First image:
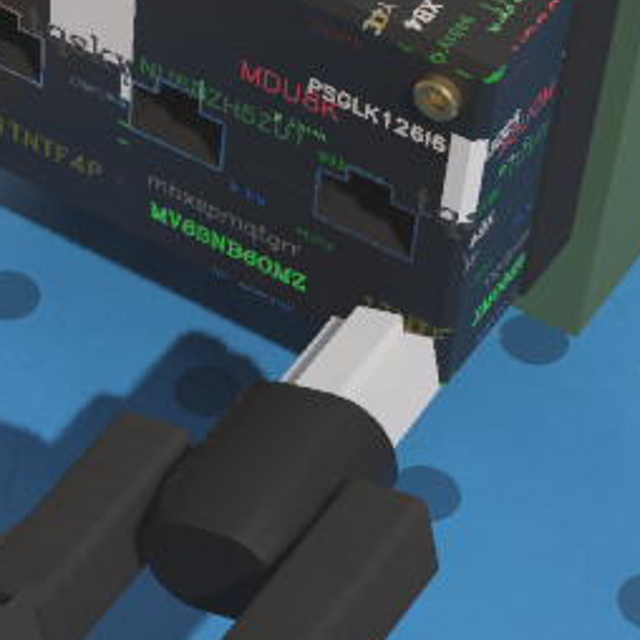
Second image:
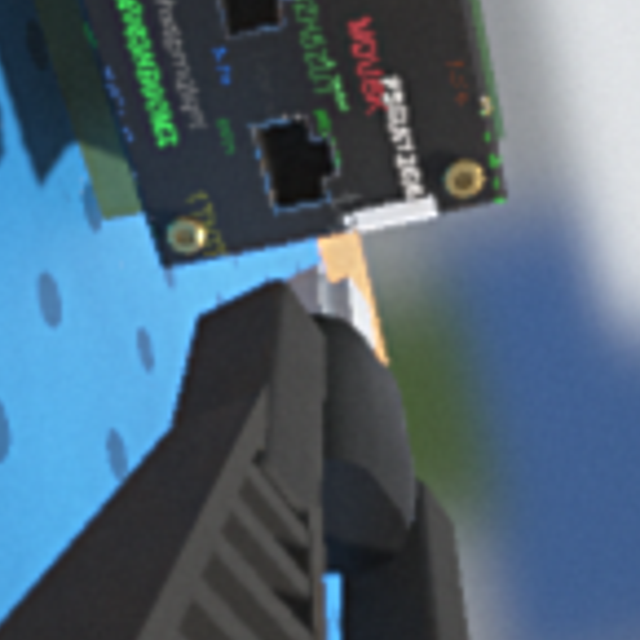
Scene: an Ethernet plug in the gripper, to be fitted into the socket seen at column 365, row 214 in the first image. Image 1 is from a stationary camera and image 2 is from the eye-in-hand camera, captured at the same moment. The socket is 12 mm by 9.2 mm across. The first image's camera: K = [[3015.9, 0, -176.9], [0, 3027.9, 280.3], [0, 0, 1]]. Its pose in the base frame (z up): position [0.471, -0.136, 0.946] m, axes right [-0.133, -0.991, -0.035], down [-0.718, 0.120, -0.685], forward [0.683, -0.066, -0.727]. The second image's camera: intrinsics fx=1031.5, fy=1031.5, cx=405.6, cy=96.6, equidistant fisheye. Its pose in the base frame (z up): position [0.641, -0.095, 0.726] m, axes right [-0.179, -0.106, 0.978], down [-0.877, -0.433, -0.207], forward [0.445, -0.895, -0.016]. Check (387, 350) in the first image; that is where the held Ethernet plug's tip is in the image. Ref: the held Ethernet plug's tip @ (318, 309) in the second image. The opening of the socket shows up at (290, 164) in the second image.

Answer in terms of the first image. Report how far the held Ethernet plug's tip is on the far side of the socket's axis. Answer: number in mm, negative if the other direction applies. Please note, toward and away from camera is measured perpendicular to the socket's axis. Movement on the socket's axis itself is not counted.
-6

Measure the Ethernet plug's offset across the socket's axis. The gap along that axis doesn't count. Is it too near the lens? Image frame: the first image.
Yes

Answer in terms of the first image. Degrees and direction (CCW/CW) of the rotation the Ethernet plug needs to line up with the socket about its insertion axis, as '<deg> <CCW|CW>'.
16 CW

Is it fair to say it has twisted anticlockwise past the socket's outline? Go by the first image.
Yes

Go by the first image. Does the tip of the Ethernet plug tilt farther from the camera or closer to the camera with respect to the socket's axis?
farther
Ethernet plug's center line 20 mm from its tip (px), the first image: (294, 466)
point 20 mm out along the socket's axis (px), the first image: (270, 324)
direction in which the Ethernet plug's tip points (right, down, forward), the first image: [0.58, -0.57, 0.58]
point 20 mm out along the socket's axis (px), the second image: (281, 231)
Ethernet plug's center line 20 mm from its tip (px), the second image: (325, 409)
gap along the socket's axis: 17 mm
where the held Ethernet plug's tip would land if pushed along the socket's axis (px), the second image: (321, 245)
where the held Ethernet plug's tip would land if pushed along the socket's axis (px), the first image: (466, 254)
